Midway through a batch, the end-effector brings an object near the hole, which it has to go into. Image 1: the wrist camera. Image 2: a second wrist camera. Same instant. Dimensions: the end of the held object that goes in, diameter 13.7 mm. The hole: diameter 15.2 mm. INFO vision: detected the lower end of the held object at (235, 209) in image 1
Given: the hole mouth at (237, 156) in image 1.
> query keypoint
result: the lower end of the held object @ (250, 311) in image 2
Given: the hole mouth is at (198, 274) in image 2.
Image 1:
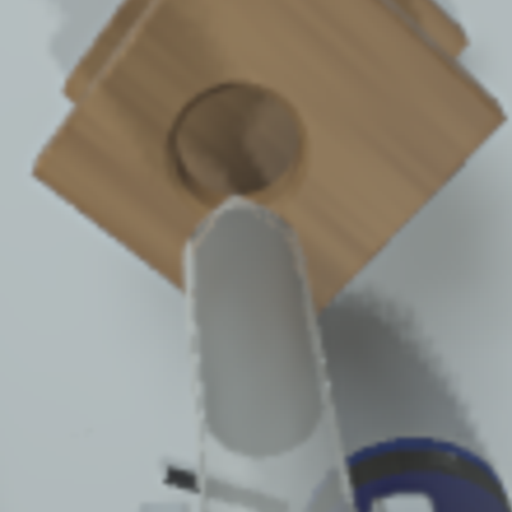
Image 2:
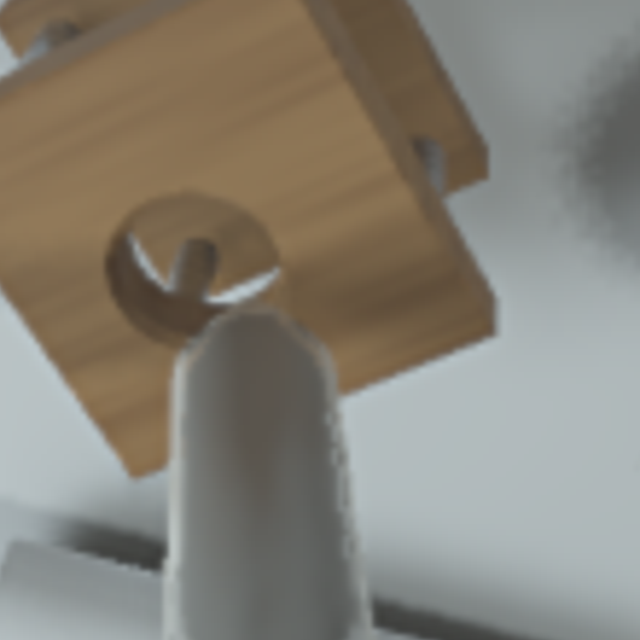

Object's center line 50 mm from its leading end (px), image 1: (271, 473)
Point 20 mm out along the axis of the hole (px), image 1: (235, 221)
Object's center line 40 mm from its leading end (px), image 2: (267, 608)
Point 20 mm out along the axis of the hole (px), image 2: (163, 399)
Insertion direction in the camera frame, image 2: [0.12, -0.45, 0.89]
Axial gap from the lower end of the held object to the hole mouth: 3 mm
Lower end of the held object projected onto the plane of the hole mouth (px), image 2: (253, 296)
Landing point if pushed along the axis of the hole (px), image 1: (235, 201)
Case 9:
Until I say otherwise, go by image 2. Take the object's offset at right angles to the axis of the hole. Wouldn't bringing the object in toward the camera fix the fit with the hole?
Yes
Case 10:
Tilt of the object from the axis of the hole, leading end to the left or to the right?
Left
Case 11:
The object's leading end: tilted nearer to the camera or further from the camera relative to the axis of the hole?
Further
